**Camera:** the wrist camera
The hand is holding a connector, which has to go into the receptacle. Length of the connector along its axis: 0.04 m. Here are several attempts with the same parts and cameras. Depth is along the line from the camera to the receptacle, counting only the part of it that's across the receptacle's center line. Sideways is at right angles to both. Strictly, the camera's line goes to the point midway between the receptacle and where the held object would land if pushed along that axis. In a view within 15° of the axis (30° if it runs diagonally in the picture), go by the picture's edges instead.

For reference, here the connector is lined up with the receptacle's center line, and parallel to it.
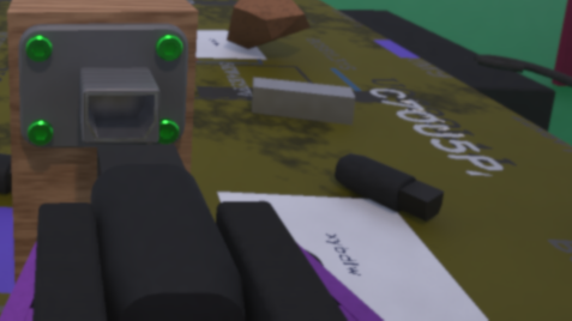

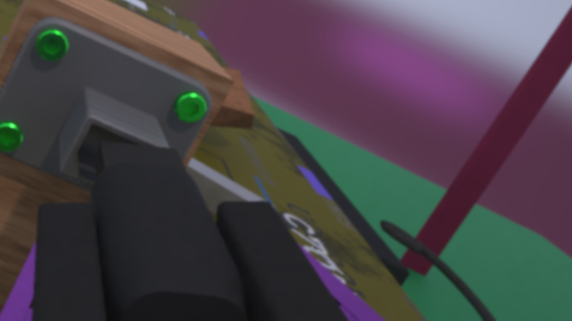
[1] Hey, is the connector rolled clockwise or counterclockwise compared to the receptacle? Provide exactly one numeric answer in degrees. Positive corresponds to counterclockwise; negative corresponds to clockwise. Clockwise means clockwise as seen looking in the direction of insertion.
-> +18

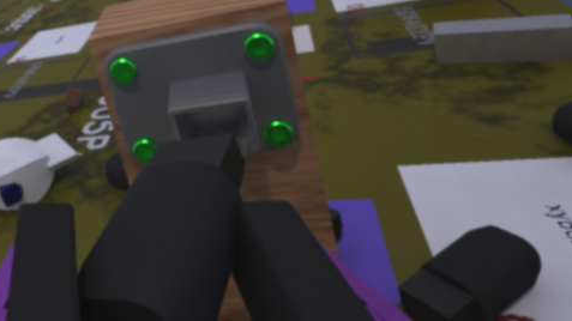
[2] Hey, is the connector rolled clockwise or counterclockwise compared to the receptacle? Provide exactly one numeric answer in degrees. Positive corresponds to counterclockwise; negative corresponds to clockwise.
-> +9

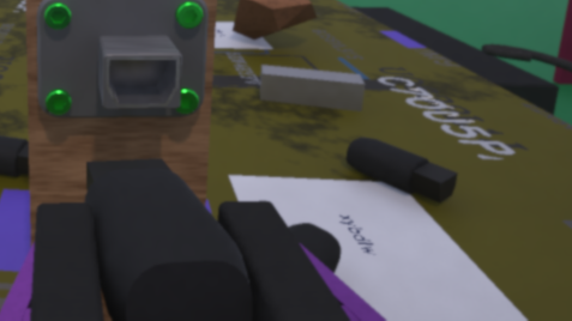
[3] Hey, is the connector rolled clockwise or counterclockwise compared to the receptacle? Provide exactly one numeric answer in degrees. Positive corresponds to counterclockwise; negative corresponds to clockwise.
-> 0

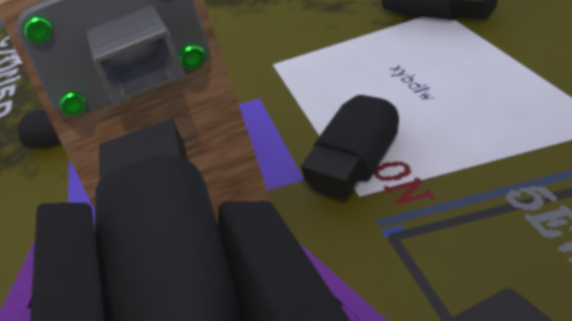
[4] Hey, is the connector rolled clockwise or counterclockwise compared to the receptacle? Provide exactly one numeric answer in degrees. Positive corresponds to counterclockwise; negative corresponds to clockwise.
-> +4

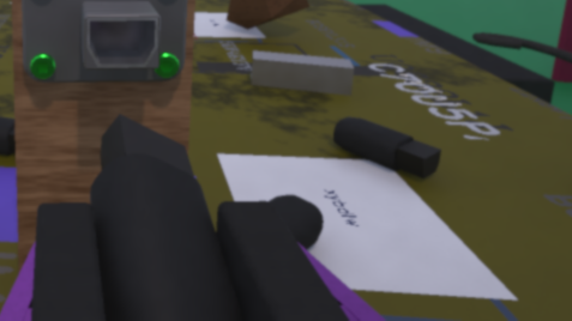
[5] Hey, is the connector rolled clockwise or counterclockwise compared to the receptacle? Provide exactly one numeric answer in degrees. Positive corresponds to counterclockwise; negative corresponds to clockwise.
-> -31

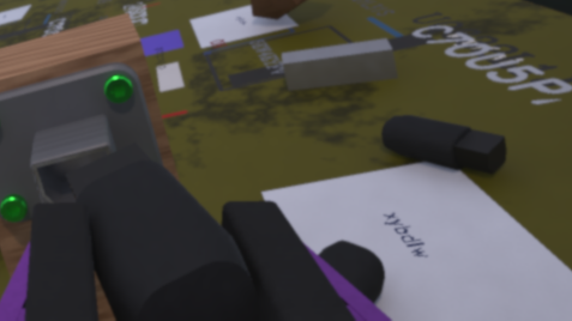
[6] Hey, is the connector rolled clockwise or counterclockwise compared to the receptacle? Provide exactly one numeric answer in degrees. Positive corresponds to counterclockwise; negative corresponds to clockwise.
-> +4

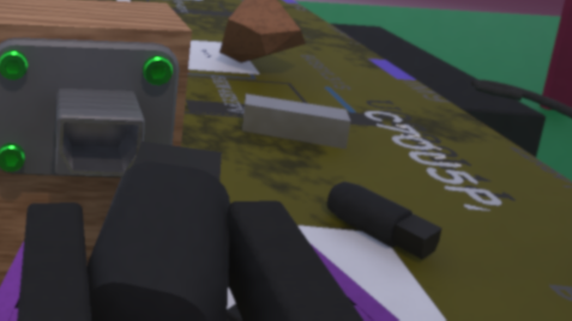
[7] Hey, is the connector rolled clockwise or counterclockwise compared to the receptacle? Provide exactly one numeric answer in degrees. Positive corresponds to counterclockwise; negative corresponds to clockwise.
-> +3
